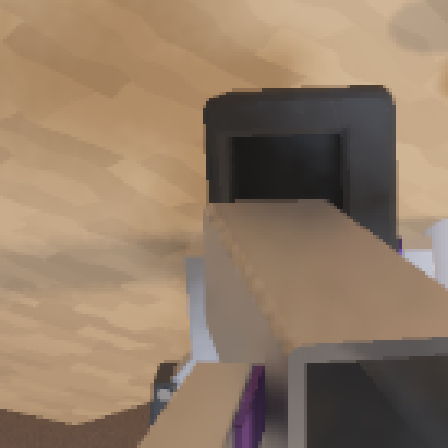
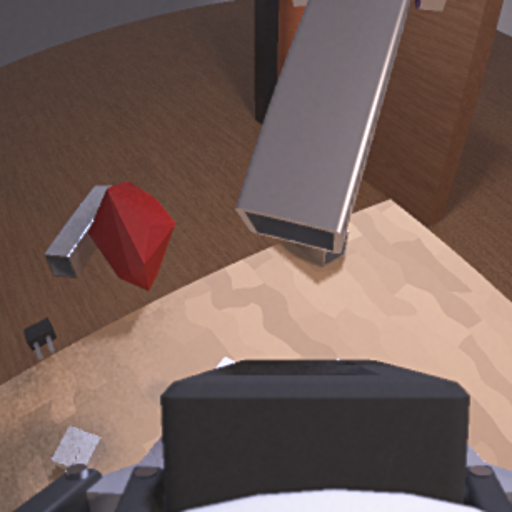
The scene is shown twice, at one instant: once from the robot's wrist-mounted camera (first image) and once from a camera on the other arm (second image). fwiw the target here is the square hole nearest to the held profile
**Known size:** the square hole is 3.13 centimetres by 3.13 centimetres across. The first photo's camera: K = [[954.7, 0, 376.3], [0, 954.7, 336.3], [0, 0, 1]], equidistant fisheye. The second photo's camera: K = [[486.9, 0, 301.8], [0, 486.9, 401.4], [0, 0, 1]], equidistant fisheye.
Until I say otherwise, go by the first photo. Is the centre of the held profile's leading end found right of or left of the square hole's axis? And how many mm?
left, 1 mm
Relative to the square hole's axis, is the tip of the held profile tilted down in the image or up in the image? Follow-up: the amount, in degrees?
0°
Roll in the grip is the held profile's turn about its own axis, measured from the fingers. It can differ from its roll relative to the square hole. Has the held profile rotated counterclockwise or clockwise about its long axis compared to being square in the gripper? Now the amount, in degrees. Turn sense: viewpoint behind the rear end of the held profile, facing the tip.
0°
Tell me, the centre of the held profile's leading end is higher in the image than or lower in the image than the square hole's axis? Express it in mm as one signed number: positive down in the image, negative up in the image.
11
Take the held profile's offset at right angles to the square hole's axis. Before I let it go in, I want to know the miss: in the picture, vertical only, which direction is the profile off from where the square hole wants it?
Down
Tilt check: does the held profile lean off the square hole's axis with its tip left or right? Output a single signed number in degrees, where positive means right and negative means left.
-15
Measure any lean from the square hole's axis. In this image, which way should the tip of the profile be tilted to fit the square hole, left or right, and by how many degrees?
Right, 15 degrees
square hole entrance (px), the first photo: (284, 193)
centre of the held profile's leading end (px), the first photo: (267, 264)
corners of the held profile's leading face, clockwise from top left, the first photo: (203, 202), (331, 199), (329, 322), (205, 329)
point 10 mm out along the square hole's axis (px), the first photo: (281, 199)
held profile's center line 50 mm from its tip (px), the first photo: (310, 323)
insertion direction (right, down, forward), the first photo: [0.00, -0.31, 0.95]
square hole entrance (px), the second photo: (295, 362)
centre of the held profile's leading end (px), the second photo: (292, 232)
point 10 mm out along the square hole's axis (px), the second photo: (295, 330)
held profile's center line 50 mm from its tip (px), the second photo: (335, 89)
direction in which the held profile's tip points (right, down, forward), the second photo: [-0.27, 0.96, 0.12]
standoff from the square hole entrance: 39 mm
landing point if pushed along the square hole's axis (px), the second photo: (292, 363)
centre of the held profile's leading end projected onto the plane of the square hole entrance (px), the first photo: (283, 231)
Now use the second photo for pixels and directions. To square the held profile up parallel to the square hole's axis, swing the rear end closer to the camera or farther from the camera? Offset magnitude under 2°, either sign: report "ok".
ok
